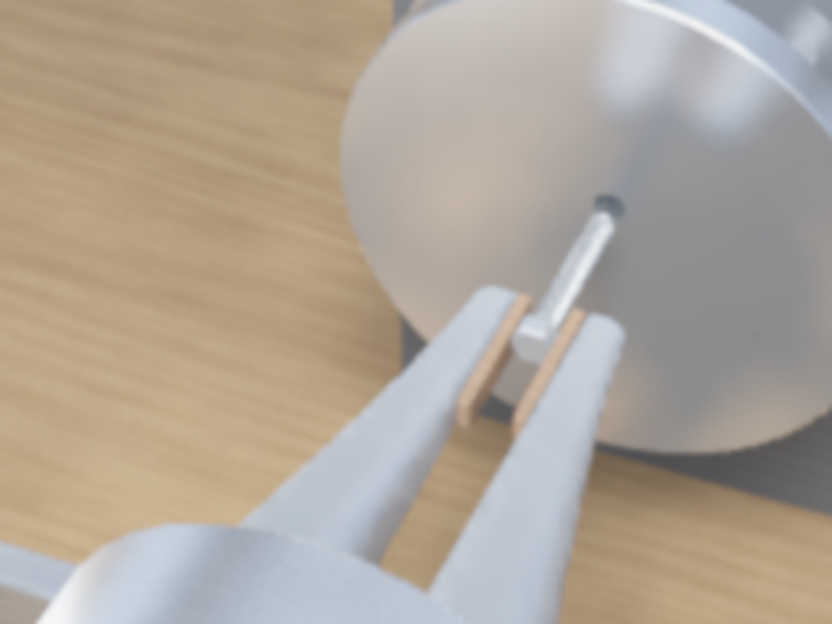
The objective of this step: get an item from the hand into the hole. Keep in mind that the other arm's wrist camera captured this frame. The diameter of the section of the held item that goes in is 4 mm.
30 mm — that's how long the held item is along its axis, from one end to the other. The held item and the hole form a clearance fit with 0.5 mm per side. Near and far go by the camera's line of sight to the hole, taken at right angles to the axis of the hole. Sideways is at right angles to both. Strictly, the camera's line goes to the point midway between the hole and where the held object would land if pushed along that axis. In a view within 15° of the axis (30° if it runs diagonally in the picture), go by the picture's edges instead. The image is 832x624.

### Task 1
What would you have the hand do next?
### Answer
It's lined up and straight, so slide it straight in.
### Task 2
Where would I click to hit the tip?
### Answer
(602, 223)
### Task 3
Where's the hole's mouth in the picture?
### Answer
(609, 207)
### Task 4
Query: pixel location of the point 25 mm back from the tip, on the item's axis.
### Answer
(543, 327)
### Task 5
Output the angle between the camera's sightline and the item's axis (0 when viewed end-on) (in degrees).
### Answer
43°
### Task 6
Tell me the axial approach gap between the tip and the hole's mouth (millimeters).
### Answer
3.8 mm
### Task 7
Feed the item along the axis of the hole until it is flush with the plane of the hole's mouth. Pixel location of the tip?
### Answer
(611, 209)
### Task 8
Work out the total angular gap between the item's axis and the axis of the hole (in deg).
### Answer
0°
